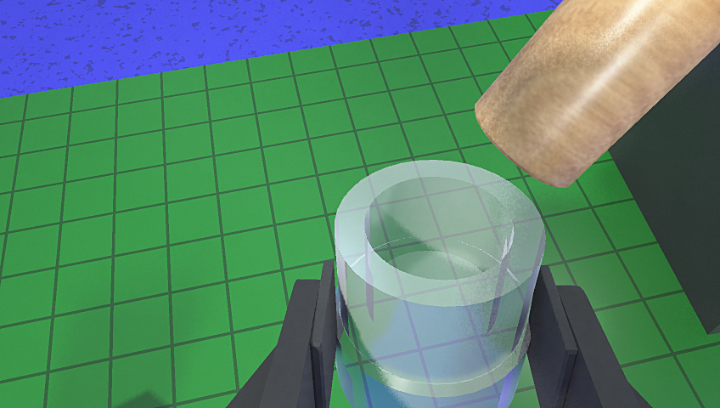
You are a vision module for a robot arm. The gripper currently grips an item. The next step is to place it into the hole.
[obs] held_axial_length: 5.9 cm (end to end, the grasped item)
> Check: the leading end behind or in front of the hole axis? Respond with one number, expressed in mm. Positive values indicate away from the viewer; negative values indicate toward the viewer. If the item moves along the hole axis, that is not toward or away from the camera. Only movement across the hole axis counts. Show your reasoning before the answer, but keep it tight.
Leading end at [521, 145], hole at [438, 223]
Gap along the axis ≈ 11.2 mm
Pushed straight in, it lands at [509, 202]
Its miss has a component of 30.8 px away from the viewer
Scale that way ≈ 4.31 px/mm
Offset = 30.8 / 4.31 = 7.1 mm
Answer: 7.1
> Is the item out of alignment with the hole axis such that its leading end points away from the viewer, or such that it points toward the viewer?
Toward
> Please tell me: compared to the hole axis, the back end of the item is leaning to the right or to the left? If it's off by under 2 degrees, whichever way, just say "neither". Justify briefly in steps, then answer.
Leading end at [521, 145]
20 mm back along its center line: [627, 32]
If it were straight, that would be at [546, 12]
The difference has a component of 88.5 px to the right
At about 8.38 px/mm, that's 88.5 / 8.38 = 10.6 mm
Its back end leans asin(10.6 / 20) = 32° that way, so its leading end points to the left
Answer: Right
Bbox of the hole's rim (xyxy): [364, 177, 513, 279]
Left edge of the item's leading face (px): [475, 110]
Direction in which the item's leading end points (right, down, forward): [-0.54, 0.67, 0.51]
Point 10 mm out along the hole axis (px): [442, 172]
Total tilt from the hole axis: 34 degrees
